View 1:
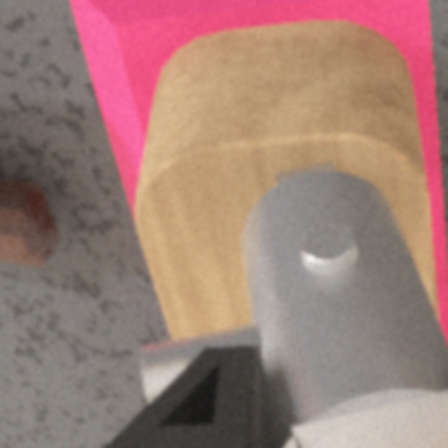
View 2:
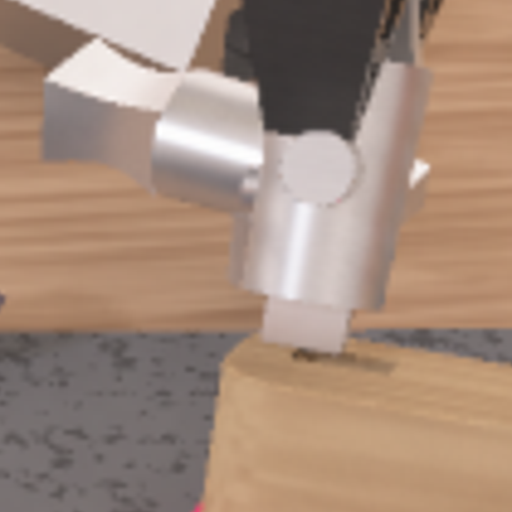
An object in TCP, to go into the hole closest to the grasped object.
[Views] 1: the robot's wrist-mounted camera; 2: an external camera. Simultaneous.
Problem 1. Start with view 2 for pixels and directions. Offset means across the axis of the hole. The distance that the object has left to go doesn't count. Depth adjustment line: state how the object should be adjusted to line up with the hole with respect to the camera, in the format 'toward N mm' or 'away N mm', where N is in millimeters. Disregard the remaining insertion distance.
toward 0.6 mm
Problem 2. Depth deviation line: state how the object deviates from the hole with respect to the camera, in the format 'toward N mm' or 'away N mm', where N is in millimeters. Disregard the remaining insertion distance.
away 0.6 mm
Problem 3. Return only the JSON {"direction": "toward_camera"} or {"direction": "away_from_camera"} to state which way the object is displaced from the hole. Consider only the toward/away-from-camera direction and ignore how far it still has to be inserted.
{"direction": "away_from_camera"}
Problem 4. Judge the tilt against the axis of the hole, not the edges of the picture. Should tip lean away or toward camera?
away
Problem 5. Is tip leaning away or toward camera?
toward
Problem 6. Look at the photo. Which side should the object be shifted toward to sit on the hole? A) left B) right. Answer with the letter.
B
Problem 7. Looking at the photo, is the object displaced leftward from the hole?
Yes
